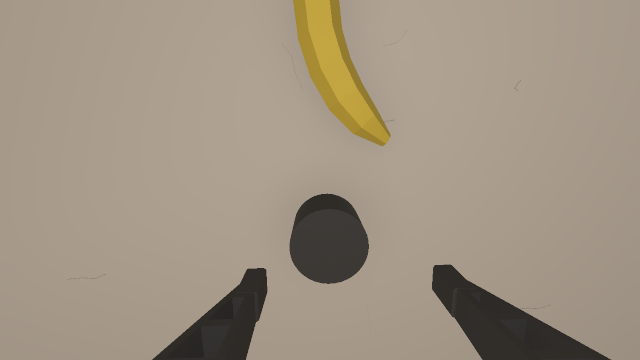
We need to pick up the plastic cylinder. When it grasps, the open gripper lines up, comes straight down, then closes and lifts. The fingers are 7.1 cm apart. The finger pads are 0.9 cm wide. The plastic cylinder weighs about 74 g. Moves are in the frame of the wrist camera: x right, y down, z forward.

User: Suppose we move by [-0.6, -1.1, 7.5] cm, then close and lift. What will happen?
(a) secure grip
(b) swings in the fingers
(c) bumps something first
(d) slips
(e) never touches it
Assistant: a

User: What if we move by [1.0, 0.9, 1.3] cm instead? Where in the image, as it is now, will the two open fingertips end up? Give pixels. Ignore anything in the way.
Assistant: [293, 289] and [442, 286]

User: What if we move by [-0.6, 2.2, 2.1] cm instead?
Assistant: [263, 308] and [403, 305]

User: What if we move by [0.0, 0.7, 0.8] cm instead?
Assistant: [270, 290] and [425, 287]

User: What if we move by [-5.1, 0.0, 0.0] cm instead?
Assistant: [147, 280] and [313, 277]

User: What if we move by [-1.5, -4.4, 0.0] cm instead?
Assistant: [233, 178] and [398, 176]

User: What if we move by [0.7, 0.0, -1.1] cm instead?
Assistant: [280, 291] and [462, 287]
